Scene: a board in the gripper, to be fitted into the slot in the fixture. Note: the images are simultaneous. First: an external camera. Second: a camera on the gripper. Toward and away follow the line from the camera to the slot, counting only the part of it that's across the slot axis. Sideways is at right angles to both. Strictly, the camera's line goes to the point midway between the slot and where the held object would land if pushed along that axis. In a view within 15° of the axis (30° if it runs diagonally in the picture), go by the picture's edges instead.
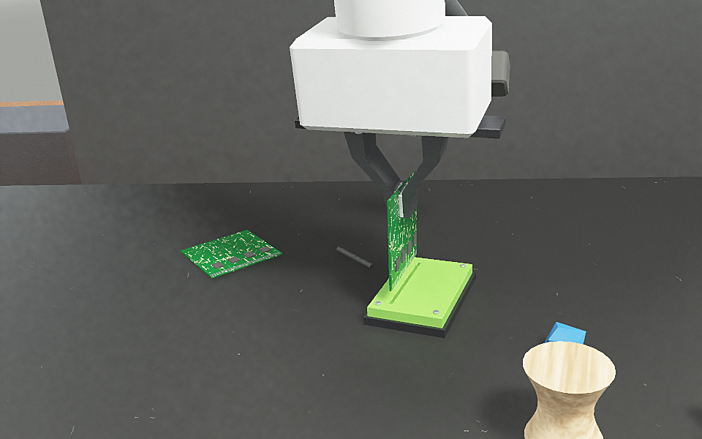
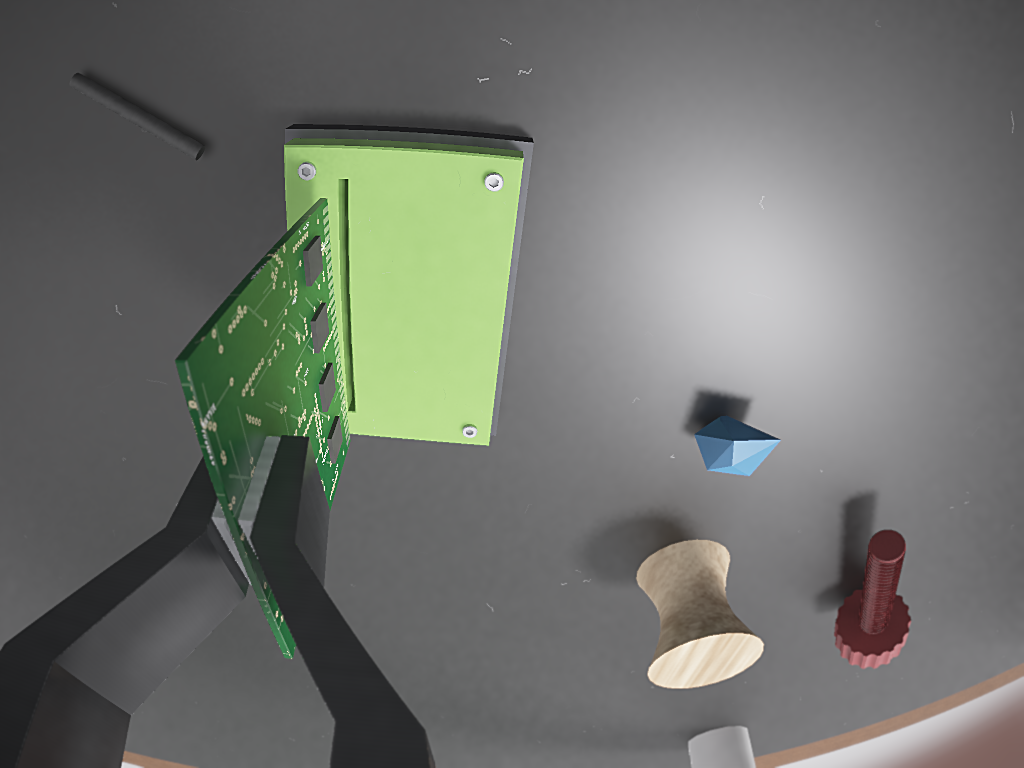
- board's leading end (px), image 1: [403, 271]
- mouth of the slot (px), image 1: [405, 281]
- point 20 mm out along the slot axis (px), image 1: [404, 255]
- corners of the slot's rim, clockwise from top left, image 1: [417, 262], [420, 262], [392, 303], [389, 303]
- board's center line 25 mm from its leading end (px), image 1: [403, 237]
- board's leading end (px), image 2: [334, 332]
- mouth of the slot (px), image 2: [345, 308]
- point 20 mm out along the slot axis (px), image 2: [323, 354]
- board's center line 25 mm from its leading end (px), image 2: [304, 396]
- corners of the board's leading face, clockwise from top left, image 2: [320, 202], [328, 202], [350, 437], [344, 436]
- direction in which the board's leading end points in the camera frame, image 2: [-0.03, -0.56, 0.83]
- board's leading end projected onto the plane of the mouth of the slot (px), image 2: [343, 313]
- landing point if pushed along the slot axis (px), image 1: [404, 282]

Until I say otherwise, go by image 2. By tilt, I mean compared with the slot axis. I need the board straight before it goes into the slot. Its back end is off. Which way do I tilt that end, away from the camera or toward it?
Away from the camera.

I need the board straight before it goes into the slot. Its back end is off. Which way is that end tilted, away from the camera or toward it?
Toward the camera.

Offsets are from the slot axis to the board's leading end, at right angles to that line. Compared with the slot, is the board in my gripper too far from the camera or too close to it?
It's too far from the camera.

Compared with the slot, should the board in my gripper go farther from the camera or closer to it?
It should go closer to the camera.

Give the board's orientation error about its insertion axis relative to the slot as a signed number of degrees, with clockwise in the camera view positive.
-3°

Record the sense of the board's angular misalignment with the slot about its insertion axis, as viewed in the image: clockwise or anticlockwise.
anticlockwise

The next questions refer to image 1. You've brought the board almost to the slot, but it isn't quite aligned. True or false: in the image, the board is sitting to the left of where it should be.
True

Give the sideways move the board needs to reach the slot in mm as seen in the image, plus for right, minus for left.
+1.0 mm

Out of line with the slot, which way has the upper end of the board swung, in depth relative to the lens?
Away from the lens

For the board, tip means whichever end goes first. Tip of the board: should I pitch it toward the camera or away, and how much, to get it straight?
Away, 2°
